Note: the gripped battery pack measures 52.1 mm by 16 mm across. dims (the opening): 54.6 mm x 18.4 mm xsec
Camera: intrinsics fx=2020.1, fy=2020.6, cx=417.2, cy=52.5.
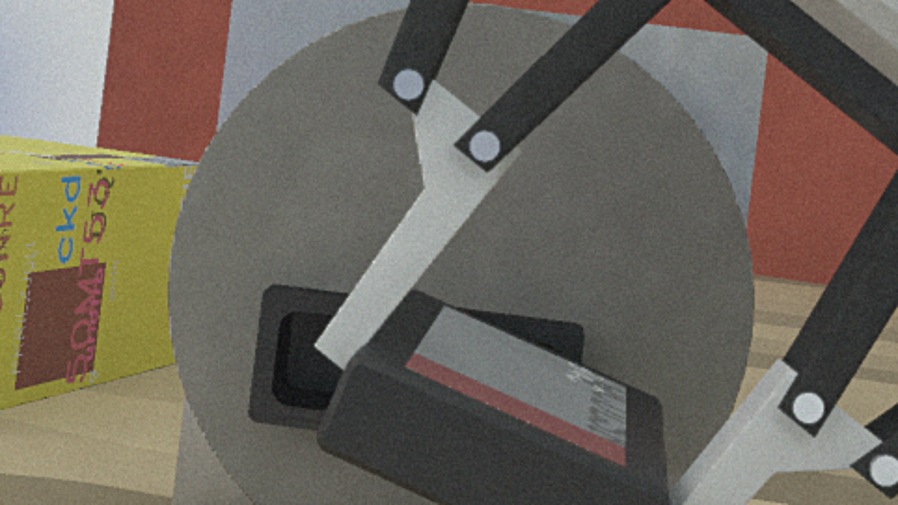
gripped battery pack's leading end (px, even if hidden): (519, 381)
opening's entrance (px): (415, 374)
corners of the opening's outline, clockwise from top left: (281, 308), (562, 345), (551, 441), (269, 403)
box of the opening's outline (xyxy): [269, 308, 562, 441]
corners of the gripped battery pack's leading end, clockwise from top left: (411, 293), (657, 403), (627, 470), (383, 359)
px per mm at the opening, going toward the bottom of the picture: 5.2
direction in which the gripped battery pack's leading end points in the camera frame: [0.11, -0.02, 0.99]
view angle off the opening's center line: 9°
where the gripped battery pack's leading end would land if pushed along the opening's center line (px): (520, 372)
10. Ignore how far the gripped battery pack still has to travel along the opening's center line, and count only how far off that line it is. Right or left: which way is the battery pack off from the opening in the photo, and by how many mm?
Right, 20.1 mm
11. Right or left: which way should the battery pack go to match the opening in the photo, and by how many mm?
Left, 20.1 mm
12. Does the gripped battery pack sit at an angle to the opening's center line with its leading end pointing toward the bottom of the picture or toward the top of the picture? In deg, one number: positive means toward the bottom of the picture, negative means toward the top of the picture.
-1
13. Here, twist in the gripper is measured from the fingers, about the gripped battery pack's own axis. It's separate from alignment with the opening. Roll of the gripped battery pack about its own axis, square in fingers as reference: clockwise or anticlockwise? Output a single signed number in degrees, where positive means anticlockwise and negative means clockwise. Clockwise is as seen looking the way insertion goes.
+15
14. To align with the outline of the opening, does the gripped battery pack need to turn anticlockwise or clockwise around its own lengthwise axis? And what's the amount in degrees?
17° anticlockwise
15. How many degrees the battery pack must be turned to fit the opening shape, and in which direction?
17° counterclockwise
